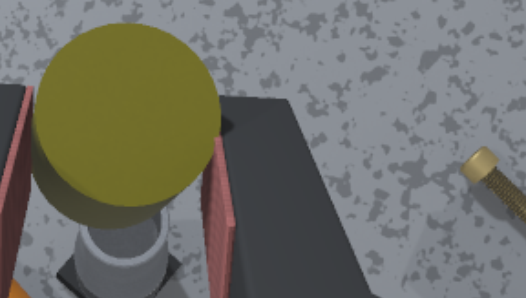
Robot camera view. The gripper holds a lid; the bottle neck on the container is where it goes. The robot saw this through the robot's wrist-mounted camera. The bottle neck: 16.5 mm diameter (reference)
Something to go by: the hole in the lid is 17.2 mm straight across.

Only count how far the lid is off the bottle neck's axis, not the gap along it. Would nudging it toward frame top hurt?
Yes
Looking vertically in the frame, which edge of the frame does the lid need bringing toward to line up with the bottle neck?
The bottom edge
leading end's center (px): x=107, y=149
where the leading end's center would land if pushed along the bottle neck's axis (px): x=106, y=217
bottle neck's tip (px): x=124, y=220
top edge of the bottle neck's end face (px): x=124, y=175
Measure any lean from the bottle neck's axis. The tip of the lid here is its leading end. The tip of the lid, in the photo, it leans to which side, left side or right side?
left
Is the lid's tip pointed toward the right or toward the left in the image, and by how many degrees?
Toward the left, 5°
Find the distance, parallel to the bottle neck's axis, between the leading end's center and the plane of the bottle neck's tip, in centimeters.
Hard to tell from nearly end-on: about 3.20 to 5.50 cm. A side view would help.
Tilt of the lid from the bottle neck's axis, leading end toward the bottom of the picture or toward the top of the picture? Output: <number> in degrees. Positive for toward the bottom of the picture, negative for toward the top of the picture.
-4
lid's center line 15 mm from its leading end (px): x=119, y=128
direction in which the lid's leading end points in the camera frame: [-0.10, 0.28, 0.96]
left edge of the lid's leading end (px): x=28, y=147
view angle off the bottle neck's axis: 11°
